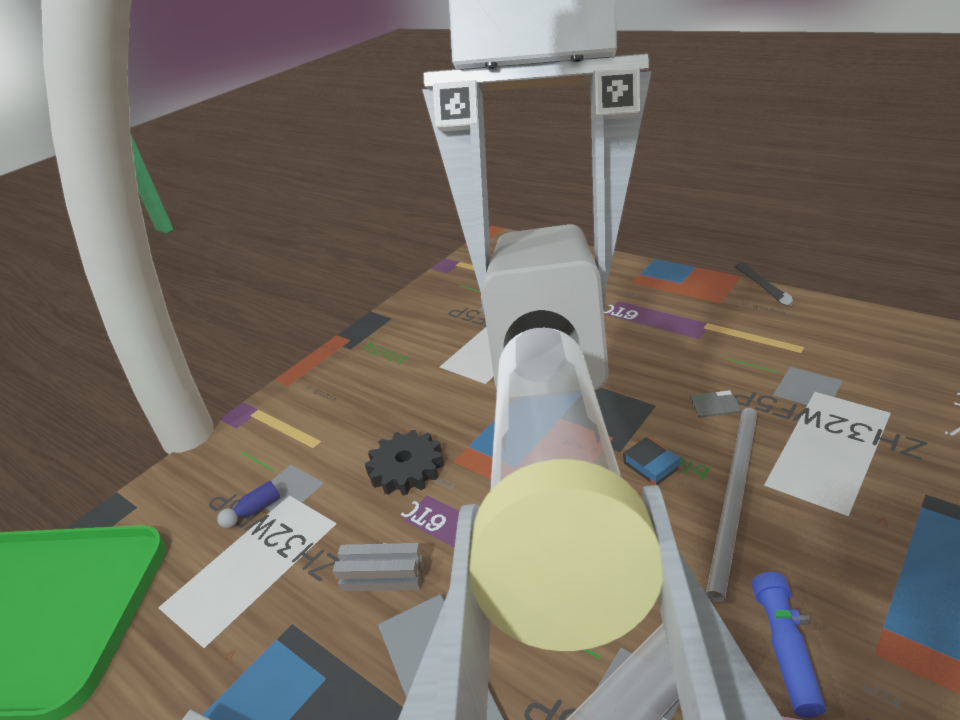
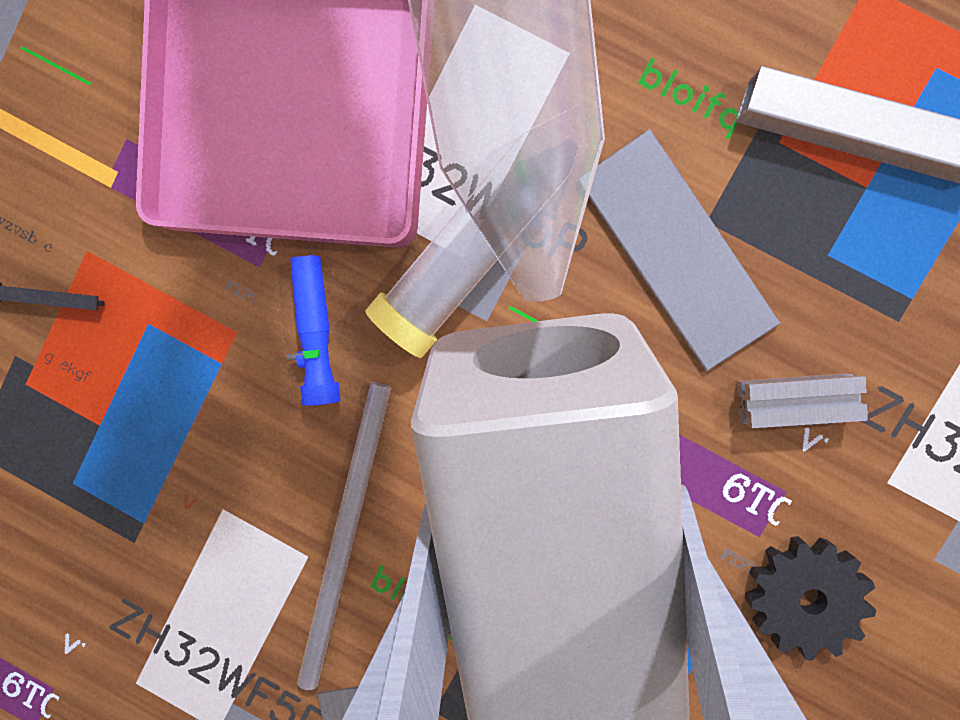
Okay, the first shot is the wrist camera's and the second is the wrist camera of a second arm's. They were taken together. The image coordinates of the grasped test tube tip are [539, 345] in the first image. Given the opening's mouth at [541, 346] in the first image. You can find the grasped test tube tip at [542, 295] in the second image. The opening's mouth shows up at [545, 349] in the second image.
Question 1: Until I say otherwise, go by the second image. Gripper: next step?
Tilt the grasped test tube's tail end 2° to the right, pivoting on its tip. Move the grasped test tube 0.5 mm to the left and 4.6 mm away from the viewer. Then slide it straight in.
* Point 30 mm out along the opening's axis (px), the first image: [541, 373]
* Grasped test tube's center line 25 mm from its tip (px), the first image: [541, 368]
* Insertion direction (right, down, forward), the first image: [0.07, -0.34, 0.94]
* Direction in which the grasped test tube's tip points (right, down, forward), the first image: [0.04, -0.34, 0.94]
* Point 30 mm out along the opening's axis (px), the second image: [528, 198]
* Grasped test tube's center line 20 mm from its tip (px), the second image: [526, 187]
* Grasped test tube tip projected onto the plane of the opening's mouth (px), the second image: [548, 357]
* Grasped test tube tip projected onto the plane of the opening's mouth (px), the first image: [539, 335]

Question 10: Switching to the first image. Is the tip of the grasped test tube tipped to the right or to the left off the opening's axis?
Left

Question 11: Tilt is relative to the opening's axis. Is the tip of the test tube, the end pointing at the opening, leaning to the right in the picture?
No
